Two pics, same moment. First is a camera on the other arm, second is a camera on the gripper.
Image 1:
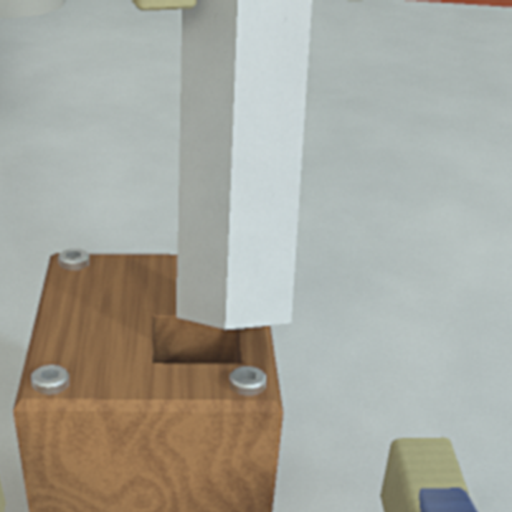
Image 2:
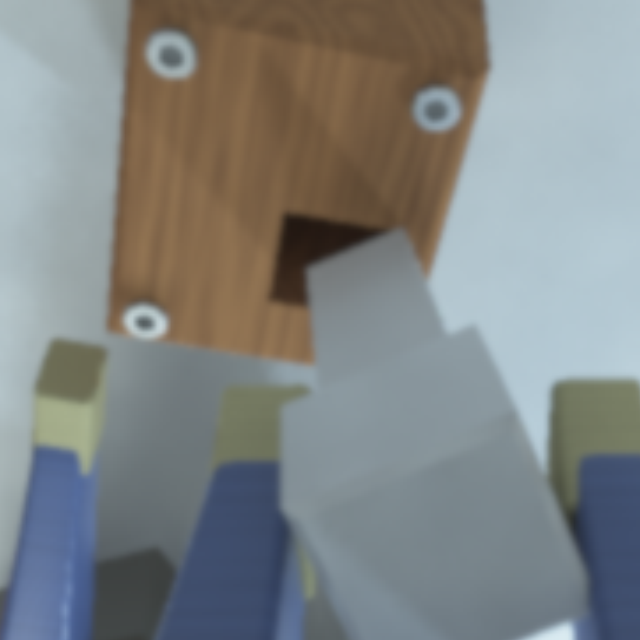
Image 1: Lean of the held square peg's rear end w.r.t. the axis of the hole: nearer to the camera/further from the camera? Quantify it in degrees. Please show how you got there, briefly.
If it were straight, the held square peg would be seen about 59° from end-on
It's seen about 81° from end-on
Its rear end leans 81 - 59 = 22° further from the camera, so its tip points nearer to the camera
Final answer: further, 22°

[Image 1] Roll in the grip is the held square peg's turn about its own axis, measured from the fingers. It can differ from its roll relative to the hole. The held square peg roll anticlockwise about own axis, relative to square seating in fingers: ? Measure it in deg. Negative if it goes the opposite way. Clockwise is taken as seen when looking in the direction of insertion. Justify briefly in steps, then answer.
Across its tip, its midline runs from (200, 322) to (264, 317)
Square in the fingers, that would run from (193, 320) to (271, 319)
So it's rolled about 21° anticlockwise
Final answer: +21

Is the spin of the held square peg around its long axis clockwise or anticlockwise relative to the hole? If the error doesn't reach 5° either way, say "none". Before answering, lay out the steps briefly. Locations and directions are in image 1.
Across its tip, its midline runs from (200, 322) to (264, 317)
Matched to the hole, that would run from (192, 319) to (273, 321)
So it's rolled about 34° anticlockwise
Final answer: anticlockwise
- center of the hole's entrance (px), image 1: (196, 338)
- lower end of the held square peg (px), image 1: (233, 320)
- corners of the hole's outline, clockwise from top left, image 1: (154, 315), (237, 316), (242, 363), (151, 362)
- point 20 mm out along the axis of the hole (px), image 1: (198, 229)
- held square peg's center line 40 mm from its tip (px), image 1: (243, 56)
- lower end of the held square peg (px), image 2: (375, 294)
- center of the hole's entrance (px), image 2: (331, 267)
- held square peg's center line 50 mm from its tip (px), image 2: (413, 434)
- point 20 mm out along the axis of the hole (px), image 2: (324, 364)
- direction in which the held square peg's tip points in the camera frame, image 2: [-0.12, -0.39, 0.91]
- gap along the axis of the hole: 3.8 mm
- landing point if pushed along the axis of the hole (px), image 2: (376, 276)
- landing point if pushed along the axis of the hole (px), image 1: (232, 339)

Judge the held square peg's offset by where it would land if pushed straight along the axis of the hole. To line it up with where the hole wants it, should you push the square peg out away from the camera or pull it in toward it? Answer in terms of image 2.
Pull in

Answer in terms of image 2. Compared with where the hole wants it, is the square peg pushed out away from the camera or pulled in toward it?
Pushed out
